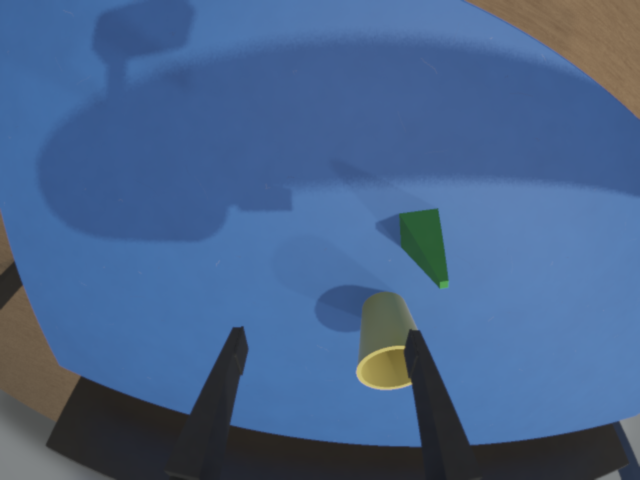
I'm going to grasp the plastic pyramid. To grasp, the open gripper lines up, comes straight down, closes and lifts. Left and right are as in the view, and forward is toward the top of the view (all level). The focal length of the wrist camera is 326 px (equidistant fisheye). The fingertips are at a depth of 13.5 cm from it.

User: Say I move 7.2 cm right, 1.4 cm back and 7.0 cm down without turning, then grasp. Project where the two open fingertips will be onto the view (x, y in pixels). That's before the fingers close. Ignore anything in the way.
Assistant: [386, 270] and [485, 269]

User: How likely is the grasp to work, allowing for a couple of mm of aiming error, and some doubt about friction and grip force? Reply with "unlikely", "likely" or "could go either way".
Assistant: likely

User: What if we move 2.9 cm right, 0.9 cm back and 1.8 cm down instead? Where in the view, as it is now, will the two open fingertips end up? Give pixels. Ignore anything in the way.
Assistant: [314, 324] and [451, 322]

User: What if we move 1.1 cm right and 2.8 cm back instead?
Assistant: [276, 375] and [416, 375]
